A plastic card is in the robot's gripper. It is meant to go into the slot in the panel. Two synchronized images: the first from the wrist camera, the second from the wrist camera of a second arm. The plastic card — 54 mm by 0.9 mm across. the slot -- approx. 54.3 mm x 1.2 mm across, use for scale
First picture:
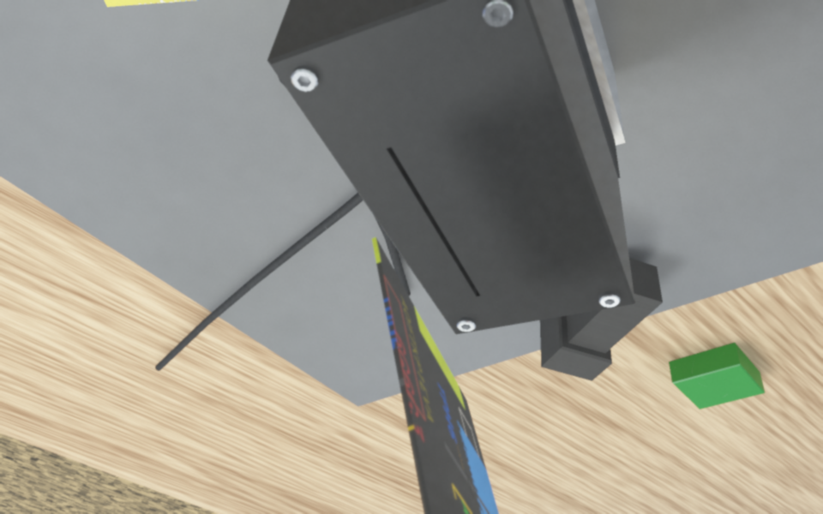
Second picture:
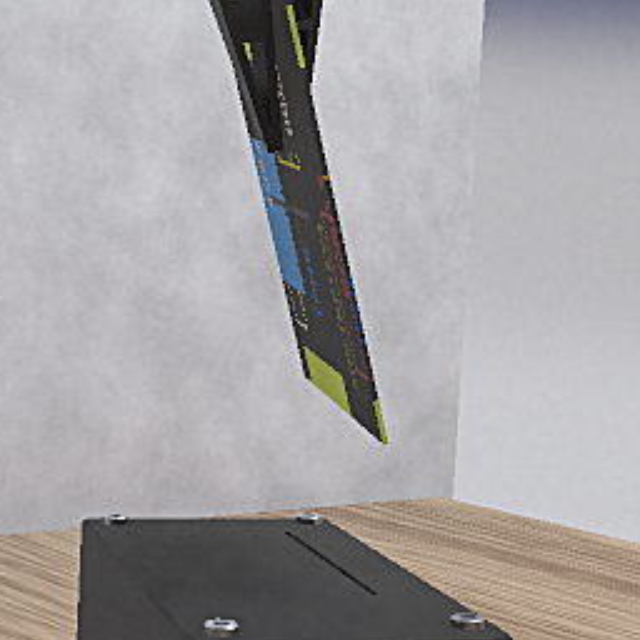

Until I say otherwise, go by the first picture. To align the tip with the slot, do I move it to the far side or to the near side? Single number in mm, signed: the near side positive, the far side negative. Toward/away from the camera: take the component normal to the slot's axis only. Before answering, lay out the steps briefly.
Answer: The first picture: tip at (424, 327), slot at (438, 230)
The second picture: tip at (343, 408), slot at (328, 561)
Let g be the gap along the axis, d the offset away from the first picture's camera, and s the offset to the right in the first picture
s ≈ -1.1 mm
In the first picture it looks 20.8 mm out along the axis: 0.74 g + 0.67 d = 20.8
In the second picture it looks 27.1 mm out along the axis: 0.98 g + 0.2 d + 0.03 s = 27.1
Solving: g = 27.6 mm, d = 0.6 mm
Answer: +0.6
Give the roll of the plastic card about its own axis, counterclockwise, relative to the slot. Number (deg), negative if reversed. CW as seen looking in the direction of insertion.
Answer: -3
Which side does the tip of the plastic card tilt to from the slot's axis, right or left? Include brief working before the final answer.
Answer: Tip at (424, 327)
30 mm back along its center line: (453, 443)
If it were straight, that would be at (411, 462)
The difference has a component of 39.3 px right
At about 5.52 px/mm, that's 39.3 / 5.52 = 7.1 mm
Its rear end leans asin(7.1 / 30) = 14° that way, so its tip points left
Answer: Left
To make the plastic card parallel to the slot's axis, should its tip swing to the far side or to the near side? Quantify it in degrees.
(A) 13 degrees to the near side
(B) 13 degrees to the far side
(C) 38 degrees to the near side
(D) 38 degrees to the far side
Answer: A
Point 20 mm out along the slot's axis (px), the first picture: (432, 298)
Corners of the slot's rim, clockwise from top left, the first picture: (388, 152), (393, 150), (479, 293), (474, 294)
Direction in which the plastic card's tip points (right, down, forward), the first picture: [-0.16, -0.61, 0.77]
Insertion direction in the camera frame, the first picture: [0.09, -0.77, 0.64]
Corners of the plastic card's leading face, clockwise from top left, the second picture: (306, 378), (311, 377), (386, 442), (381, 443)
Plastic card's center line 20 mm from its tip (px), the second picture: (318, 300)
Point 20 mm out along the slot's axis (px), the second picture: (334, 450)
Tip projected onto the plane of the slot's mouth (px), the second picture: (334, 561)
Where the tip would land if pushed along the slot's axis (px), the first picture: (433, 230)
